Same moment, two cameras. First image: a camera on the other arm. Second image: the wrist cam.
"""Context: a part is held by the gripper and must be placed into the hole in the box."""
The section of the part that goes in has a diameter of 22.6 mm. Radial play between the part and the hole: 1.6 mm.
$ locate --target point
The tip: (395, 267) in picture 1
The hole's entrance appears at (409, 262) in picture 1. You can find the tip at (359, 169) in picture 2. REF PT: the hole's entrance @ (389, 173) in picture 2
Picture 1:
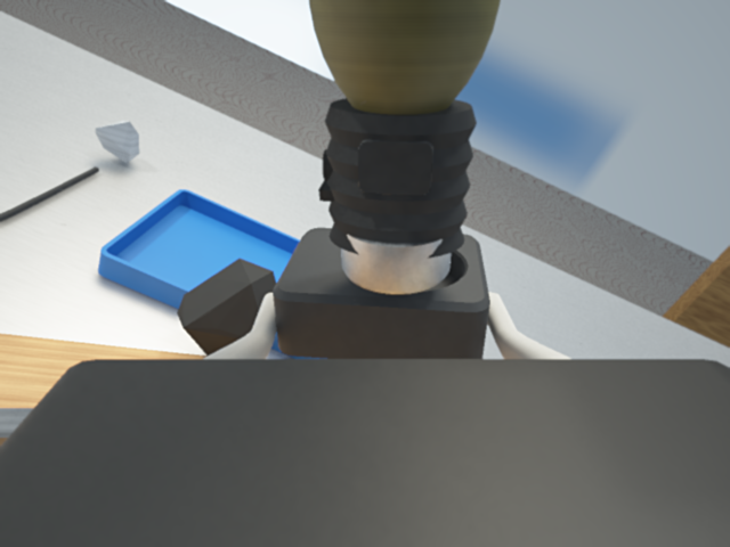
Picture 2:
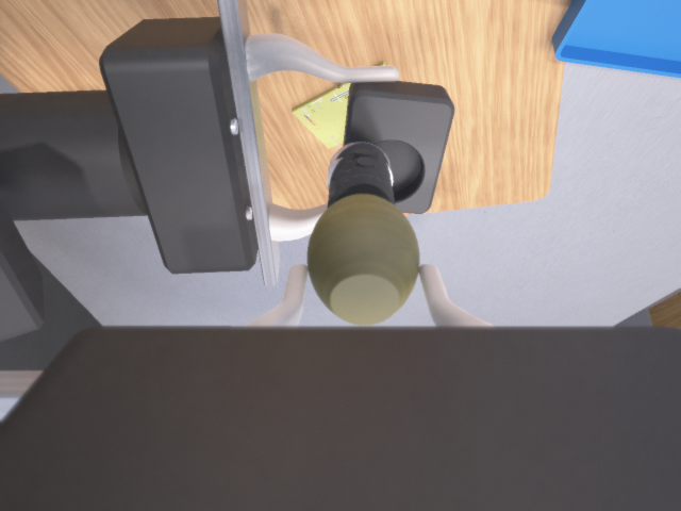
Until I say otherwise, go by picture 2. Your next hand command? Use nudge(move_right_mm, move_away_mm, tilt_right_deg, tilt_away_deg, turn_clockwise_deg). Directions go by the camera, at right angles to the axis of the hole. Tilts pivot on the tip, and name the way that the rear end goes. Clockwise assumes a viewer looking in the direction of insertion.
nudge(10.7, 5.4, 0, 0, 0)
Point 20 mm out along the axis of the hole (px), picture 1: (413, 180)
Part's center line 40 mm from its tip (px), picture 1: (401, 63)
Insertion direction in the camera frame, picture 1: [0.01, 0.87, 0.48]
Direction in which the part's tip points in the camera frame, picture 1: [0.00, 0.87, 0.49]
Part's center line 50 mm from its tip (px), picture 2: (362, 253)
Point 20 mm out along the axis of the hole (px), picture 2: (393, 200)
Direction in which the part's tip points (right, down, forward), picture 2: [0.01, -0.61, 0.79]
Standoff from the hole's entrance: 4.7 mm
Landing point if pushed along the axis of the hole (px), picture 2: (359, 163)
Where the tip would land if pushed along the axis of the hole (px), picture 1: (394, 286)
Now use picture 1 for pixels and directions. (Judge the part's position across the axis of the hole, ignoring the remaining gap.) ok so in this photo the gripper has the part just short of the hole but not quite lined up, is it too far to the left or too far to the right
too far to the left
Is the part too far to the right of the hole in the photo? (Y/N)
N
